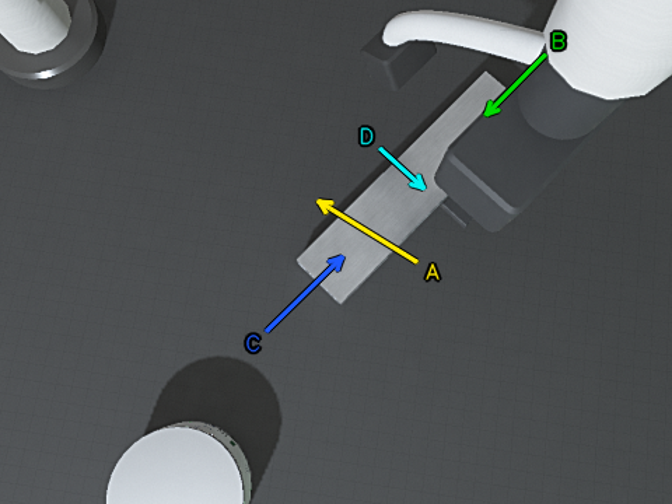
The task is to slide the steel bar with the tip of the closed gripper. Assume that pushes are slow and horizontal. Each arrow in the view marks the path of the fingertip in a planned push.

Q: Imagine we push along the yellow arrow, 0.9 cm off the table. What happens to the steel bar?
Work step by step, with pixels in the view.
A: The push goes from (416, 261) to (319, 201).
In the view, it goes mostly left.
The center of mass is at (414, 186).
The push's line passes below the center of mass.
Pushing left, below the center of mass, turns it clockwise.
Answer: It slides, and turns clockwise by about 35° (seen from above).
